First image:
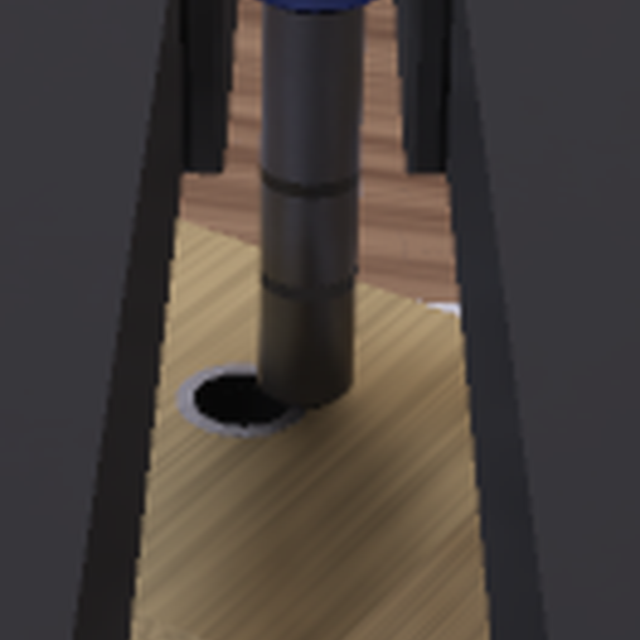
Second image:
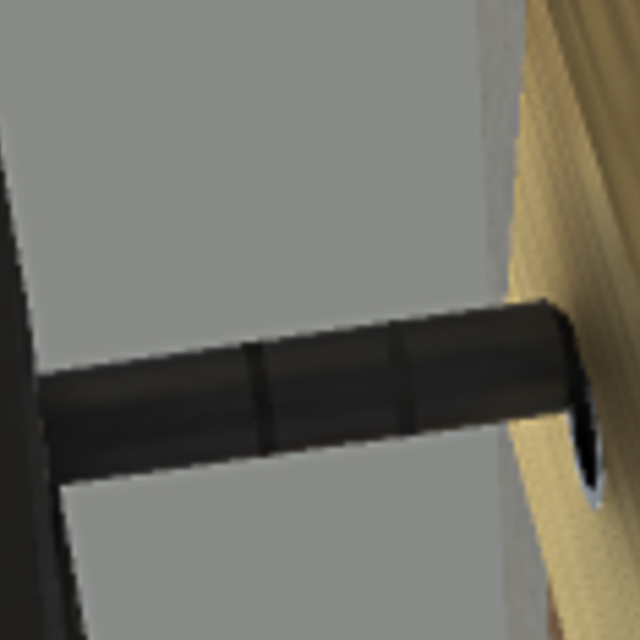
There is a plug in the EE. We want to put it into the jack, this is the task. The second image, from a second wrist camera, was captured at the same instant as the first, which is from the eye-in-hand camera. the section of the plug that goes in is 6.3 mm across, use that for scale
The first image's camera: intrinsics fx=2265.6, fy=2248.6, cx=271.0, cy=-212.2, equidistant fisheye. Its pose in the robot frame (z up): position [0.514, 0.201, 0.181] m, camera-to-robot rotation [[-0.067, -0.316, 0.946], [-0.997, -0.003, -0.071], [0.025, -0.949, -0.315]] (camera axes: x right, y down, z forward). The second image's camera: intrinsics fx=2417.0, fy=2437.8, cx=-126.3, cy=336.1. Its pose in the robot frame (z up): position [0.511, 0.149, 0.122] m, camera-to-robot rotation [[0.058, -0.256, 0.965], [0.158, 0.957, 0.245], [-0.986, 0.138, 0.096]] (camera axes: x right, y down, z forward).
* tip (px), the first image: (305, 391)
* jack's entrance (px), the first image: (242, 399)
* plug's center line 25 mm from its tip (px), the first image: (313, 54)
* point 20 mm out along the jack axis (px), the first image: (248, 134)
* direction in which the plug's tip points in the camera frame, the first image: [-0.01, 0.95, 0.31]
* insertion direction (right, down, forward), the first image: [-0.02, 0.95, 0.31]
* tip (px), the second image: (571, 354)
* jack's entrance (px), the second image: (584, 430)
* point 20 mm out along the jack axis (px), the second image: (218, 479)
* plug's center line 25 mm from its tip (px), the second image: (115, 420)
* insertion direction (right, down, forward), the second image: [0.99, -0.14, -0.10]
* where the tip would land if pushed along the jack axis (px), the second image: (574, 353)
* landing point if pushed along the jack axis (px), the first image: (304, 393)
